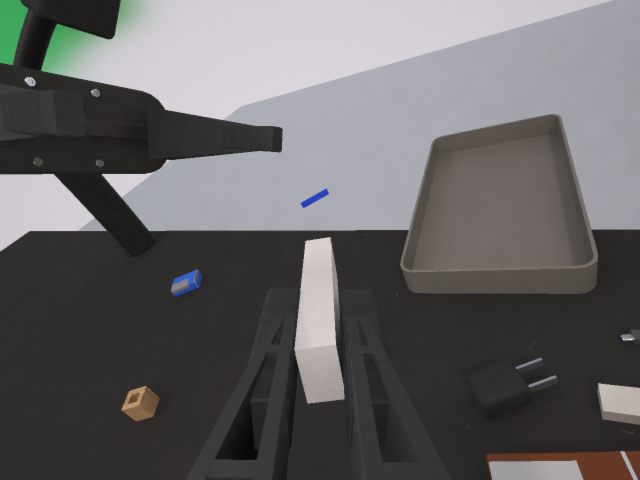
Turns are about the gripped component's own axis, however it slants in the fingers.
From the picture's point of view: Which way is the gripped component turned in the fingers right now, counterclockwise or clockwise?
counterclockwise

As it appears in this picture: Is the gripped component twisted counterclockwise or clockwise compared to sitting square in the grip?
counterclockwise
